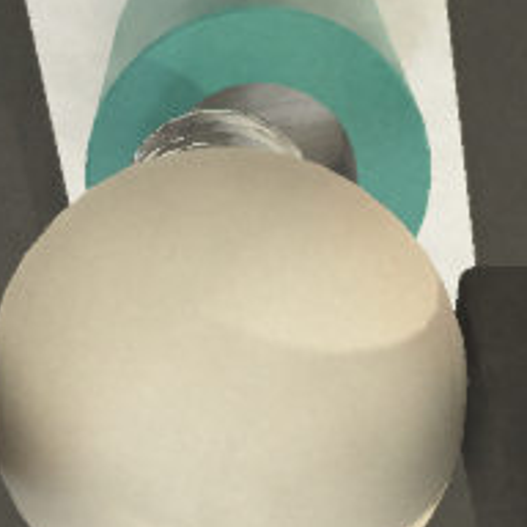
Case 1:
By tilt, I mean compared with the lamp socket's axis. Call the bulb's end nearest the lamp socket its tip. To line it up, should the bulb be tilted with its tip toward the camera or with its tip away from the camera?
Tilt it 3° with its tip away from the camera.

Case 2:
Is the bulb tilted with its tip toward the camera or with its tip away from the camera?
It's tilted 3° with its tip toward the camera.

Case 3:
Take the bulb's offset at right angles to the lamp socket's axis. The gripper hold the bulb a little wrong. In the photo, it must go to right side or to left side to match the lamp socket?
Right side

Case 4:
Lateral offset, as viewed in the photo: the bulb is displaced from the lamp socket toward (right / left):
Left

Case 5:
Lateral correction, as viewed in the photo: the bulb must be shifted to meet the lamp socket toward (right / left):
Right
